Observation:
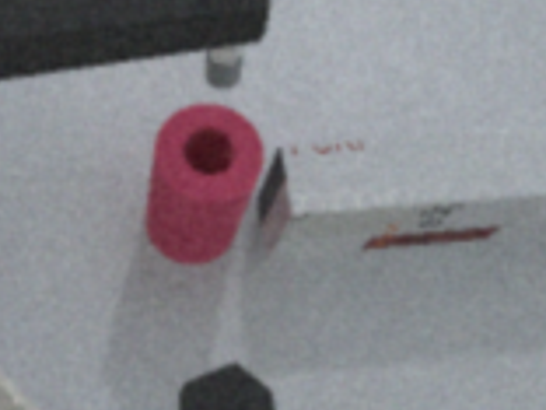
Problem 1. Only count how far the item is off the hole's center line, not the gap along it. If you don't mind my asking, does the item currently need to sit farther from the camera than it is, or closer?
closer
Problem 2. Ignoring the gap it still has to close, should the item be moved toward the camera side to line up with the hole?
Yes
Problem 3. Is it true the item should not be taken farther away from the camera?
Yes
